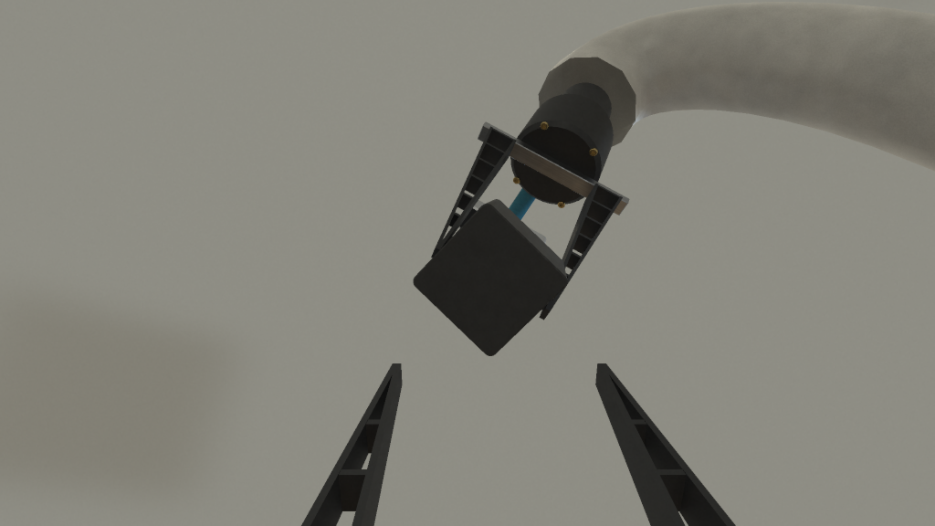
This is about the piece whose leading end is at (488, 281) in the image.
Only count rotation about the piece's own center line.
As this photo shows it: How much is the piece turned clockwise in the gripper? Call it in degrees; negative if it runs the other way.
+15
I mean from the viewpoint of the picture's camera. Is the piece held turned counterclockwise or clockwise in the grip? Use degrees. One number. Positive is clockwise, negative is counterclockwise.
+15
